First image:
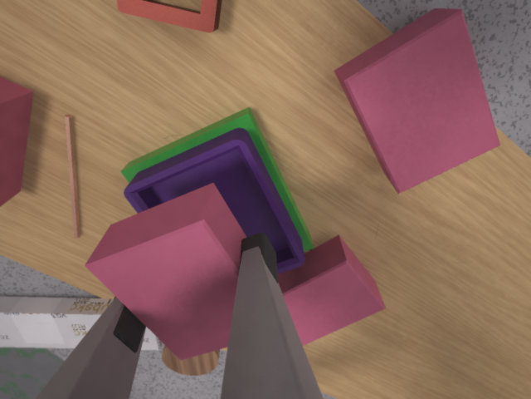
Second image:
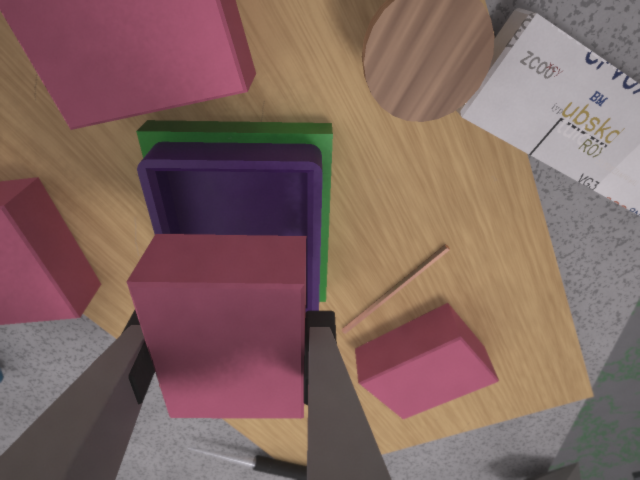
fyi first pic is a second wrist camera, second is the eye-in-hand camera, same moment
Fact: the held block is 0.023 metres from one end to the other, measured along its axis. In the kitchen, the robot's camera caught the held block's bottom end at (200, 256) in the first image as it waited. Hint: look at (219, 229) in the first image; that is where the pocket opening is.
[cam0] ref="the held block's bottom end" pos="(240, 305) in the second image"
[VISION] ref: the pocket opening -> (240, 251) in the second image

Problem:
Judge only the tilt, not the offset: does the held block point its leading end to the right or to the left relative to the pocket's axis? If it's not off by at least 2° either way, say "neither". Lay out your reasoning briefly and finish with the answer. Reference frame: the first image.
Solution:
Leading end at (200, 256)
20 mm back along its center line: (191, 296)
If it were straight, that would be at (190, 294)
The difference has a component of 1.5 px to the right
At about 2.9 px/mm, that's 1.5 / 2.9 = 0.5 mm
Its tail end leans asin(0.5 / 20) = 1° that way, so its leading end points to the left
Answer: neither
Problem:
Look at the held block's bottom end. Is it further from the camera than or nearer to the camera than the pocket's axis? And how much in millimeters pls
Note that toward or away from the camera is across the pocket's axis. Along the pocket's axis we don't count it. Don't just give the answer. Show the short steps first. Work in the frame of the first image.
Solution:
The first image: leading end at (200, 256), pocket at (219, 229)
The second image: leading end at (240, 305), pocket at (240, 251)
Let g be the gap along the axis, d the offset away from the first image's camera, and s the offset to the right in the first image
s ≈ -5.3 mm
In the first image it looks 12.2 mm out along the axis: 0.6 g + 0.8 d + 0.02 s = 12.2
In the second image it looks 17.1 mm out along the axis: 0.63 g - 0.71 d - 0.31 s = 17.1
Solving: g = 22.7 mm, d = -1.6 mm
Answer: 1.6 mm nearer
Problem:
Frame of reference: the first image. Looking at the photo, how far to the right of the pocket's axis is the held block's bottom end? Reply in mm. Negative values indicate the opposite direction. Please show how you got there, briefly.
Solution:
Leading end at (200, 256), pocket at (219, 229)
Gap along the axis ≈ 22.8 mm
Pushed straight in, it lands at (209, 224)
Its miss has a component of 11.5 px to the left
Scale that way ≈ 2.18 px/mm
Offset = 11.5 / 2.18 = 5.3 mm
Answer: -5.3
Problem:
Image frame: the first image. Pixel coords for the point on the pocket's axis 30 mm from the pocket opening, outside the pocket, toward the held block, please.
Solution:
(209, 275)
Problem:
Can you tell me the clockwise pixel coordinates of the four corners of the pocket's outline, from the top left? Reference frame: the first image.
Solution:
(135, 194), (236, 151), (294, 260), (206, 289)
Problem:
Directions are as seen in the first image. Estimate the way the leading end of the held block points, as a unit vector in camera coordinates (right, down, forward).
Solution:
[-0.01, -0.54, 0.84]
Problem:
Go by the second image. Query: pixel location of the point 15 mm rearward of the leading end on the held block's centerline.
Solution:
(232, 339)
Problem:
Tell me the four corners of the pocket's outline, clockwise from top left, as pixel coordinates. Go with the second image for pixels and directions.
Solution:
(153, 173), (307, 175), (307, 311), (187, 311)
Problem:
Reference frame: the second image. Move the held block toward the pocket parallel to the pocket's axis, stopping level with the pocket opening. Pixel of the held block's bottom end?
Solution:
(249, 261)
